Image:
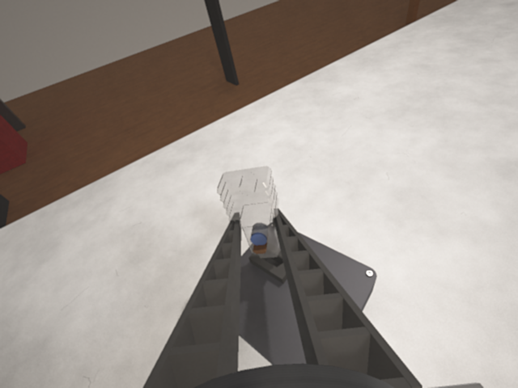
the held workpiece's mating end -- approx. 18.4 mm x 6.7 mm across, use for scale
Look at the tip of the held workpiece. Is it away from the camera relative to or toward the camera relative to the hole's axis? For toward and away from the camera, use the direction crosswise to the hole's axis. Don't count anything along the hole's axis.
Toward

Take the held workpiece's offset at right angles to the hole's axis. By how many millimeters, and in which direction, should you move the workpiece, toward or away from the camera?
1.4 mm away from the camera

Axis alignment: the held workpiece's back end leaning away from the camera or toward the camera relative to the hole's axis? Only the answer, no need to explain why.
Away

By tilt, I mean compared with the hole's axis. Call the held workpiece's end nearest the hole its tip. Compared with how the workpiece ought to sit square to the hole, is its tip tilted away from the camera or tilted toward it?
Toward it

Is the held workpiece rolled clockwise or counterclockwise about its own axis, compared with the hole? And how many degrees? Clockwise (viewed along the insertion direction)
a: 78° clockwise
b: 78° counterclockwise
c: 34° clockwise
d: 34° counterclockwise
d

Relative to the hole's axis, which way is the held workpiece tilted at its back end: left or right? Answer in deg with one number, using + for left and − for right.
1

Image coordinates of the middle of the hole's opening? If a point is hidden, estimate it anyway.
(272, 258)

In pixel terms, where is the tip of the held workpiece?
(268, 254)

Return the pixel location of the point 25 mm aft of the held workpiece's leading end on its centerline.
(261, 231)

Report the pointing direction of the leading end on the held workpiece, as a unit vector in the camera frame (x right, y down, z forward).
[0.23, 0.77, 0.59]

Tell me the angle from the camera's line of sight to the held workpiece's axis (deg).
41°

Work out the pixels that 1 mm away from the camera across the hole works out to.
1.1

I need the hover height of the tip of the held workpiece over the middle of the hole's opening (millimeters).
9.0 mm

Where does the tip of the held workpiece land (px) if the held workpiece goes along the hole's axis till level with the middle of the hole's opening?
(270, 260)

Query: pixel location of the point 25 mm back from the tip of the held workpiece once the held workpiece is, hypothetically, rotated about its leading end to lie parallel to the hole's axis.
(263, 235)

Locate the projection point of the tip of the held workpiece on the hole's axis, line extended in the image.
(270, 252)

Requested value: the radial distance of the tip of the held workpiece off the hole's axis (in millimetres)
2.2 mm
